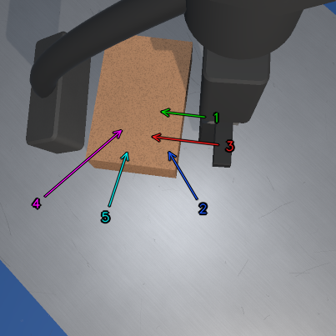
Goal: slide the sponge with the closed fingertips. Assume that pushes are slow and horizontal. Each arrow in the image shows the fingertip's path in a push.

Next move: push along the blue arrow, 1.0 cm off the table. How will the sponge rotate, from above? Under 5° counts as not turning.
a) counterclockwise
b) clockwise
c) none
b
